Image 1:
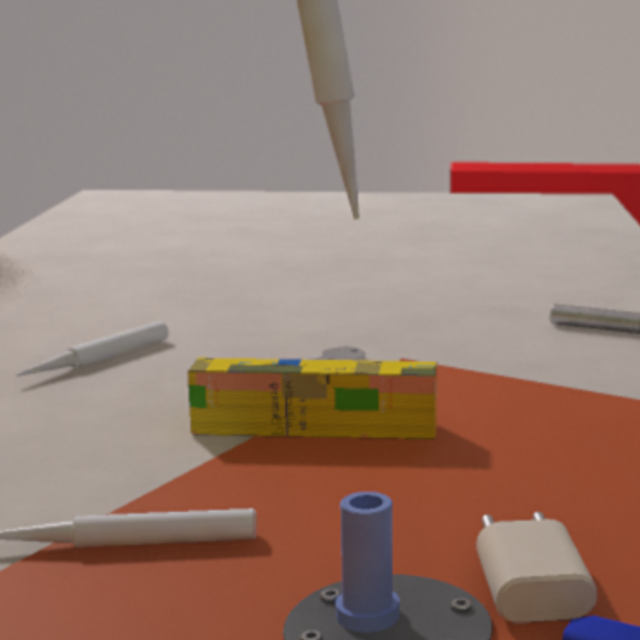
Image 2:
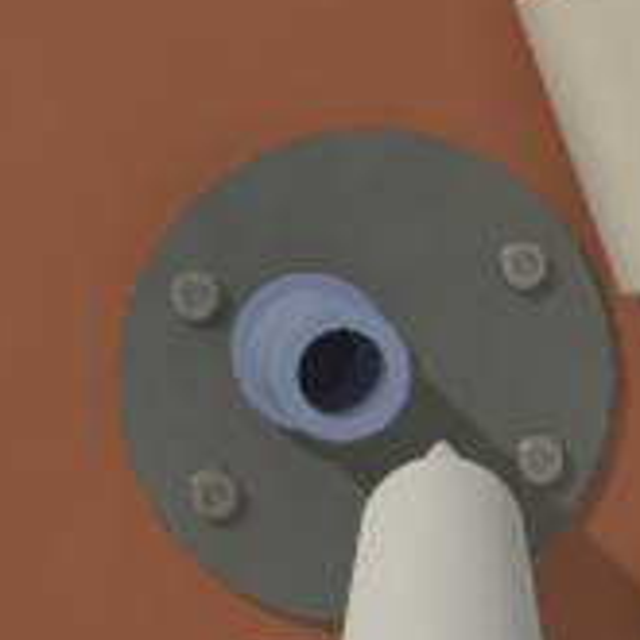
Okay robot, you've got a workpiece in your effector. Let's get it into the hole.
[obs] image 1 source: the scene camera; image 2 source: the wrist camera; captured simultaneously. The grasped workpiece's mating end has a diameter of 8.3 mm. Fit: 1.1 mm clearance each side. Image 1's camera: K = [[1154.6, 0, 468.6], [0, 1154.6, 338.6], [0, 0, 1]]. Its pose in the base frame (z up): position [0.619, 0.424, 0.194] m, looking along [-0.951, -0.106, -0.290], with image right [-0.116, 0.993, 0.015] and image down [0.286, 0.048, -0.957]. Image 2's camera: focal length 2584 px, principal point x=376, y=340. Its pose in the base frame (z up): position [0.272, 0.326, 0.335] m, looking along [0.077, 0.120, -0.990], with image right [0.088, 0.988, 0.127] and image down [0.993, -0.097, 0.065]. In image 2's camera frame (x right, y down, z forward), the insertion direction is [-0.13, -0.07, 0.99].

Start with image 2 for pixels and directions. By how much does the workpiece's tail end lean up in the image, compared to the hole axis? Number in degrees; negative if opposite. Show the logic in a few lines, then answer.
Leading end at x=442, y=452
50 mm back along its center line: x=442, y=587
If it were straight, that would be at x=566, y=539
The difference has a component of 47.1 px down in the image
At about 16.11 px/mm, that's 47.1 / 16.11 = 2.9 mm
Its tail end leans asin(2.9 / 50) = 3° that way, so its leading end points up in the image
Final answer: -3
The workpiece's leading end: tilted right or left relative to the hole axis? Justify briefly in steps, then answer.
Leading end at x=442, y=452
50 mm back along its center line: x=442, y=587
If it were straight, that would be at x=566, y=539
The difference has a component of 122.0 px left
At about 16.1 px/mm, that's 122.0 / 16.1 = 7.6 mm
Its tail end leans asin(7.6 / 50) = 9° that way, so its leading end points right
Final answer: right
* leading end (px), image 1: x=356, y=218
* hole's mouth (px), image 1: x=366, y=502
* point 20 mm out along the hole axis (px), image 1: x=365, y=441
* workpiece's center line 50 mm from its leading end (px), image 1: x=324, y=41
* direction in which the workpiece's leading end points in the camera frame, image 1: [0.15, 0.94, 0.31]
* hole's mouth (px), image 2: x=342, y=373
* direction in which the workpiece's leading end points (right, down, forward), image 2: [0.03, -0.12, 0.99]
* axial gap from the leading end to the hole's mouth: 88.3 mm
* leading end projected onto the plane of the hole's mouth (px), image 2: x=325, y=369
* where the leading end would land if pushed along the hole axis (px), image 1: x=360, y=500
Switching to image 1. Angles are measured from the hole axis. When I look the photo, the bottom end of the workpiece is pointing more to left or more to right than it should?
right
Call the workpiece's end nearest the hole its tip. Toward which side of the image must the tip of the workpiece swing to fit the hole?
Left
